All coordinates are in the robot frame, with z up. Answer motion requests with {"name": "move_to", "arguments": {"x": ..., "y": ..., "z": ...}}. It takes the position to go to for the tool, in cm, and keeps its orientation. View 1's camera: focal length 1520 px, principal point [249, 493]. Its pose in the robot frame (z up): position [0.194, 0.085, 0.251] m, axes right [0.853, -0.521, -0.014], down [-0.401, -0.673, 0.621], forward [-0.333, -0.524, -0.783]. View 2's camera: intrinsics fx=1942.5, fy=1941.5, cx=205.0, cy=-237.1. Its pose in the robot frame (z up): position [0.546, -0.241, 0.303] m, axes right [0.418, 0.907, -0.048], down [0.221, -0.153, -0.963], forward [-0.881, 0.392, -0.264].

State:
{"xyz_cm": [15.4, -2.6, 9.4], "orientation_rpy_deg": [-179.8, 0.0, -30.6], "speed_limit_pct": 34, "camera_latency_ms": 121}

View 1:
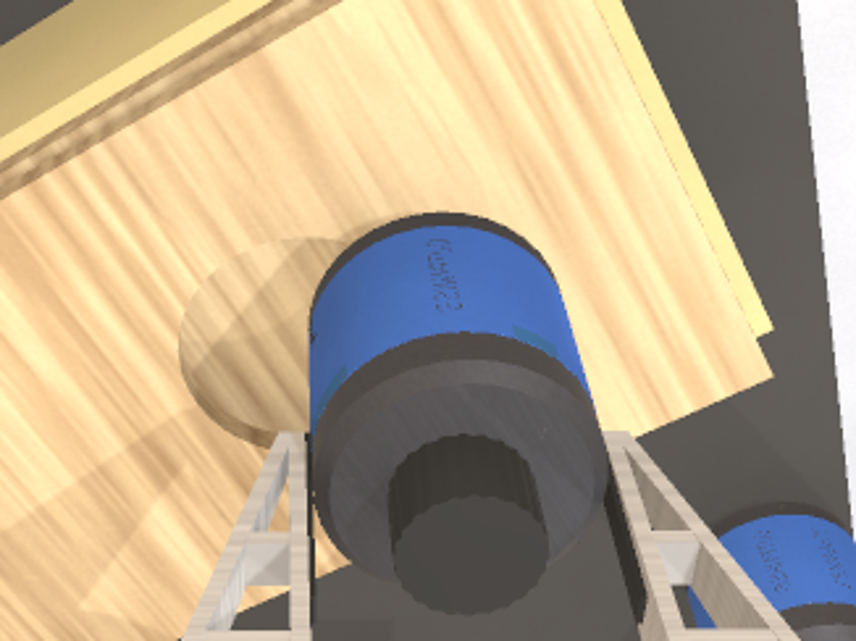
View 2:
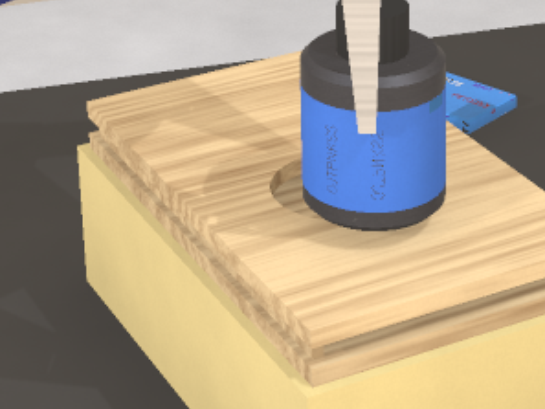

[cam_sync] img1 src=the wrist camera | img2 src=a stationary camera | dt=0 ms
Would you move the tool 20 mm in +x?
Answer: {"name": "move_to", "arguments": {"x": 17.4, "y": -2.6, "z": 9.4}}

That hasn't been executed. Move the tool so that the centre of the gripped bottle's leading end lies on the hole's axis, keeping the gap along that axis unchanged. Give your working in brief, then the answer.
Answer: Now at [15.4, -2.6, 9.4]
Move by [-2.0, 0.2, 0.0]
x: 15.4 - 2.0 = 13.4
y: -2.6 + 0.2 = -2.4
z: 9.4 + 0.0 = 9.4
Answer: {"name": "move_to", "arguments": {"x": 13.4, "y": -2.4, "z": 9.4}}
